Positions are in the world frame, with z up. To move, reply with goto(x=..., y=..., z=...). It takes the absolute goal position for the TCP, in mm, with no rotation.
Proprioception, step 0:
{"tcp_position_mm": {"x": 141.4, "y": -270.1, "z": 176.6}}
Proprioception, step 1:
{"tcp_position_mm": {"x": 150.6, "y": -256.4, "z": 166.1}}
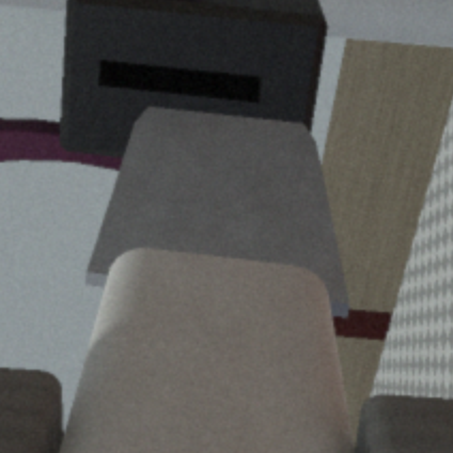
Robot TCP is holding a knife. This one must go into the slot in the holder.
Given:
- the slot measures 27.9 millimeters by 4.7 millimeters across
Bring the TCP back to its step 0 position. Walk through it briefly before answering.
Now at {"x": 150.6, "y": -256.4, "z": 166.1}
Move by {"x": -9.2, "y": -13.7, "z": 10.5}
x: 150.6 - 9.2 = 141.4
y: -256.4 - 13.7 = -270.1
z: 166.1 + 10.5 = 176.6
Final answer: goto(x=141.4, y=-270.1, z=176.6)
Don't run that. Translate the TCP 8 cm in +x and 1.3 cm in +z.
goto(x=230.6, y=-256.4, z=179.1)
